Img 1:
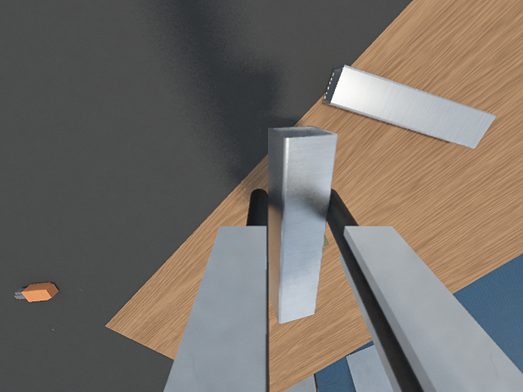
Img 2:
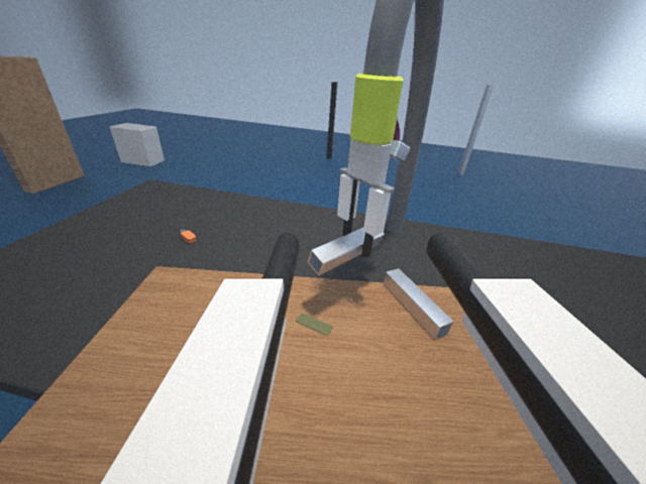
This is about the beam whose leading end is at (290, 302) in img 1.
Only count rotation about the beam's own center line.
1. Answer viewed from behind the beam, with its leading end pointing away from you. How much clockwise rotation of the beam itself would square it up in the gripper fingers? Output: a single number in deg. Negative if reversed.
17

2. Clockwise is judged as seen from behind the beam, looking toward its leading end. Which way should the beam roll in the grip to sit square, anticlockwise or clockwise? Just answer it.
Clockwise
